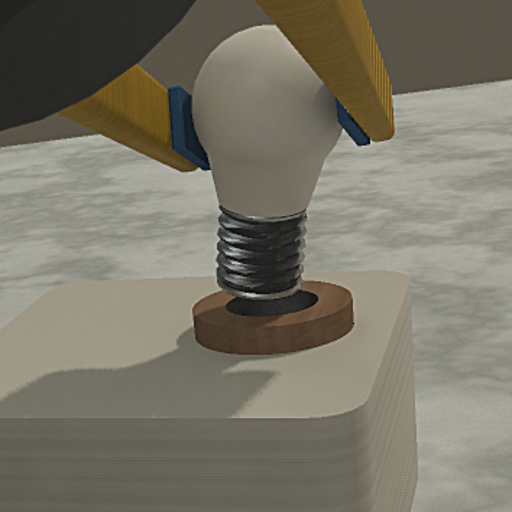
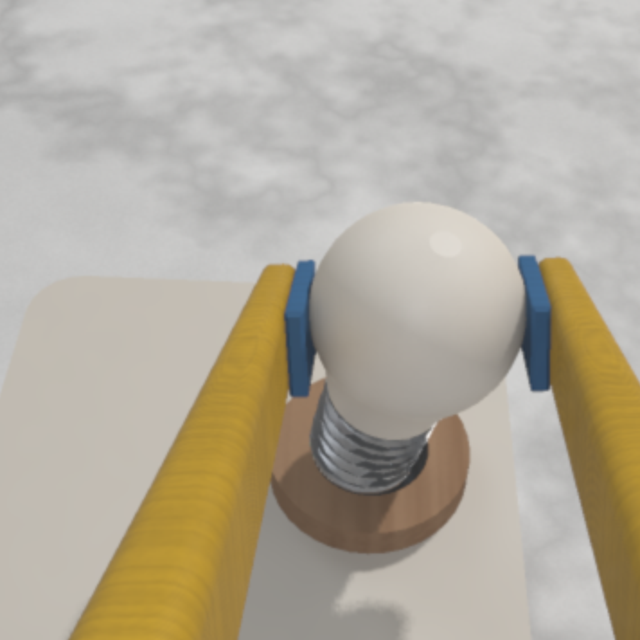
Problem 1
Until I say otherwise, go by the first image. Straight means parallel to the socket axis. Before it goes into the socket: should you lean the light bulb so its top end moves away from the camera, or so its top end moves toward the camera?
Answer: away

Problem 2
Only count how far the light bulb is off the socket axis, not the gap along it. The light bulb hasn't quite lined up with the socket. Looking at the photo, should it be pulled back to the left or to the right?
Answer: It should be pulled back to the right.

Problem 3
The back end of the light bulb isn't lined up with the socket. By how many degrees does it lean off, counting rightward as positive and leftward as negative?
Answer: +7°

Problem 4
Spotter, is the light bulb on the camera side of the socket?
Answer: Yes

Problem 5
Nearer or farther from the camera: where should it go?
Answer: farther
